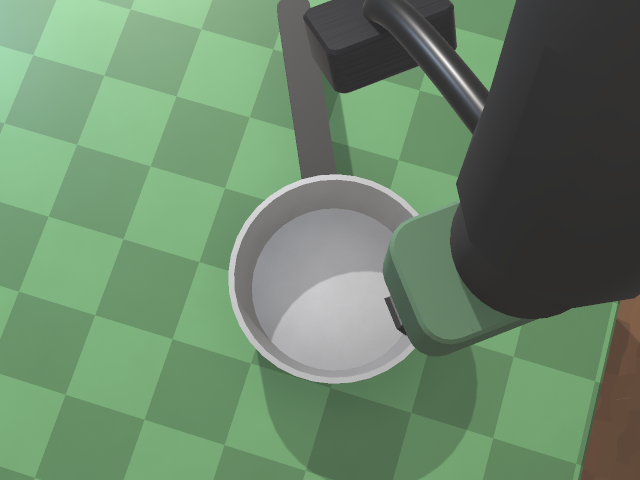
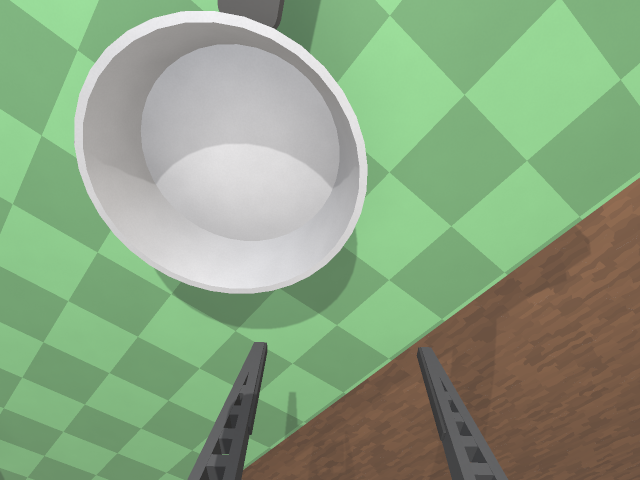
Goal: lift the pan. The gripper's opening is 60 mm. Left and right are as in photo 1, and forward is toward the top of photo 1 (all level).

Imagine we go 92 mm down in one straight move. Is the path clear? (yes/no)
no
